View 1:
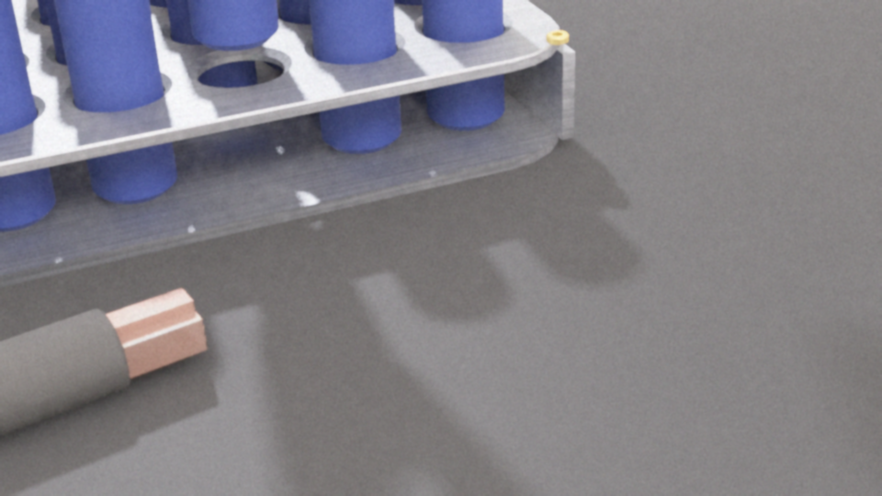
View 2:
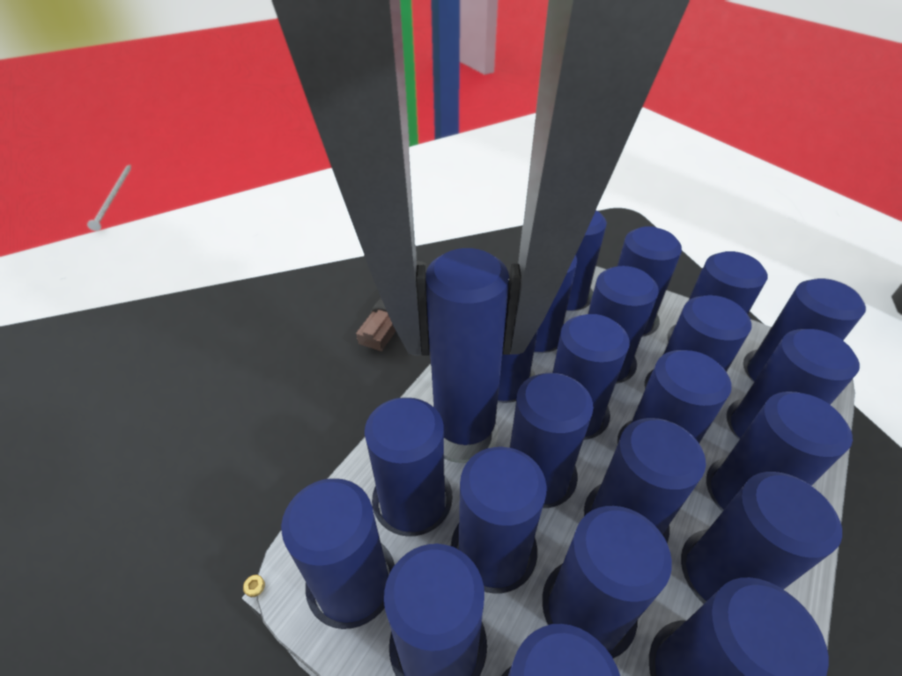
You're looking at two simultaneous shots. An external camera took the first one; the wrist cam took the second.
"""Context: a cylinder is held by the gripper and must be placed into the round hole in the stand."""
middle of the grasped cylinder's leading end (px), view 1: x=236, y=38
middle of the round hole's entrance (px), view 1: x=239, y=66
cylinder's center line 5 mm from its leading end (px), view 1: x=234, y=16
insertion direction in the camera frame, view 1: [0.04, 0.86, 0.52]
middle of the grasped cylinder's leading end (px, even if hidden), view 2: x=465, y=422
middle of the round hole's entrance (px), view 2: x=461, y=430
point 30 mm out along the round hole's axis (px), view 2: x=463, y=368
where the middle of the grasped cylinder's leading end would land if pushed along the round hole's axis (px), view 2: x=464, y=433
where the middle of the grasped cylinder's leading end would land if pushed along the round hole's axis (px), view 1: x=239, y=63

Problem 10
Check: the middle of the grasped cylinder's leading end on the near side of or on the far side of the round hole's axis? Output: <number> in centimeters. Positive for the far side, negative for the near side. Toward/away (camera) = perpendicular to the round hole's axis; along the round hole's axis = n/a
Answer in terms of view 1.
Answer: 0.14

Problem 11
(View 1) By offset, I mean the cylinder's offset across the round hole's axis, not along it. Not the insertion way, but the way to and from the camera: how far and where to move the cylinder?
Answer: 1.4 mm closer to the camera

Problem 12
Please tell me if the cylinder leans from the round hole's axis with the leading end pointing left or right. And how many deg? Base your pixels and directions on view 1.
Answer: left, 1°

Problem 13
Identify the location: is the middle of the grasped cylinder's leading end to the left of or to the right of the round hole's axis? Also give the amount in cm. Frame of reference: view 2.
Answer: right, 0.10 cm

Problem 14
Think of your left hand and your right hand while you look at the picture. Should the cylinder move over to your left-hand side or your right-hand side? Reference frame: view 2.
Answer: It should move over to the left-hand side.
